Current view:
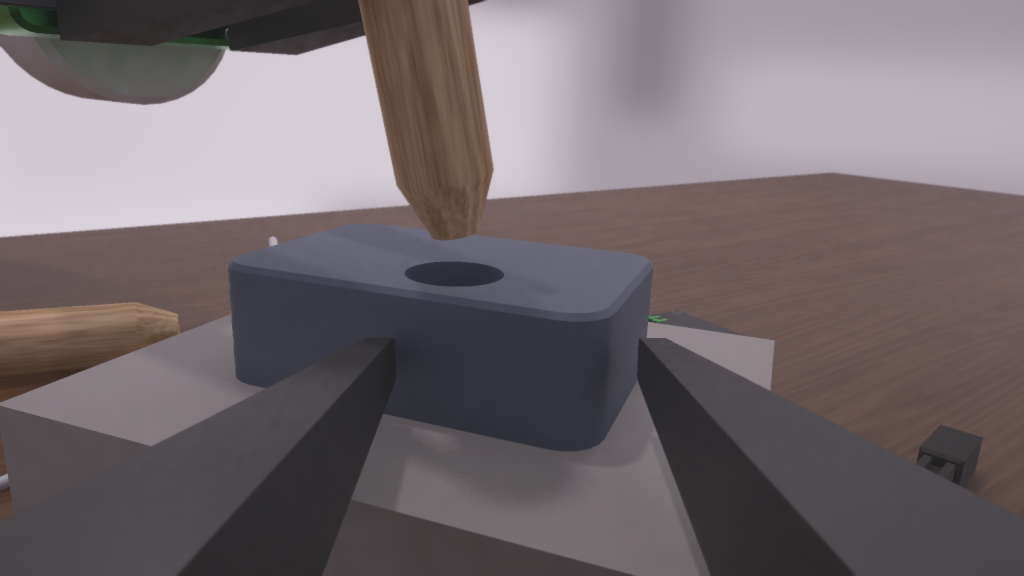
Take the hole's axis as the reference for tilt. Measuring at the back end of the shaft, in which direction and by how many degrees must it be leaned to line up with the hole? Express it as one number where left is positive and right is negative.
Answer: -11°

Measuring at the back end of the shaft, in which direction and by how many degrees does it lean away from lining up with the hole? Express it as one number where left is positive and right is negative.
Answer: +11°

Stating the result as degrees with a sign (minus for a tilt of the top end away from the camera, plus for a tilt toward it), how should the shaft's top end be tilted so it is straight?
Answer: -5°
